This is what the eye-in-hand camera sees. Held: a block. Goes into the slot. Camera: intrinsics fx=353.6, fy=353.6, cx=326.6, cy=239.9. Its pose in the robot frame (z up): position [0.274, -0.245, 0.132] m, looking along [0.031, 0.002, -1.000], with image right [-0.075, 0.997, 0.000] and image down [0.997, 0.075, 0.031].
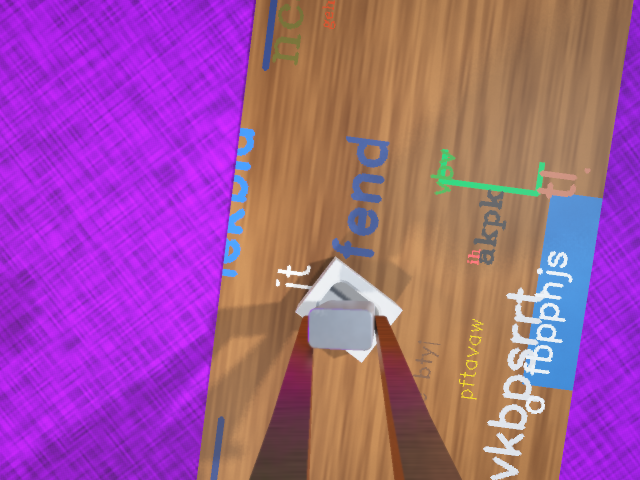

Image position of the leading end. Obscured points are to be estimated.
[349, 316]
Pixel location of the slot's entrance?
[349, 311]
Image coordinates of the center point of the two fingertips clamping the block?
[344, 318]
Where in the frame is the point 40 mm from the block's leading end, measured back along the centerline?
[340, 328]
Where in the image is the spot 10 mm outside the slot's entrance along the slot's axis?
[350, 315]
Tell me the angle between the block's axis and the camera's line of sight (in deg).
8.8°
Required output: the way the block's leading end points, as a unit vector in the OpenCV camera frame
[0.16, 0.09, 0.98]
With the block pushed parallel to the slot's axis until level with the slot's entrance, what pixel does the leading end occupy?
[347, 307]
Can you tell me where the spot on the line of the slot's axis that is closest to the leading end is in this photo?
[351, 320]
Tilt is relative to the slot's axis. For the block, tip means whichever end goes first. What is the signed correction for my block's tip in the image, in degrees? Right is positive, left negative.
-9.1°
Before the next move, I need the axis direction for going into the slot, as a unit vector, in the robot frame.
[0.00, 0.00, -1.00]
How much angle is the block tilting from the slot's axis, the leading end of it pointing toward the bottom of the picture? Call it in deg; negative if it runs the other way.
6.8
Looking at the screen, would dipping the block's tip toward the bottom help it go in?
No
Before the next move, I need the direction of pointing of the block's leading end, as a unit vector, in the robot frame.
[0.11, 0.17, -0.98]
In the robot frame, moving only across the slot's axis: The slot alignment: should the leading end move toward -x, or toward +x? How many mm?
+x, 1.9 mm
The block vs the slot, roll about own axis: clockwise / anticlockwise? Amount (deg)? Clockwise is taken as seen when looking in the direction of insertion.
Anticlockwise, 37.6°
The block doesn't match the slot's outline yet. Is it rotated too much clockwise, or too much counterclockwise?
It's rotated too much counterclockwise.
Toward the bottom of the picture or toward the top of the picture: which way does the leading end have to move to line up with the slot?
Down
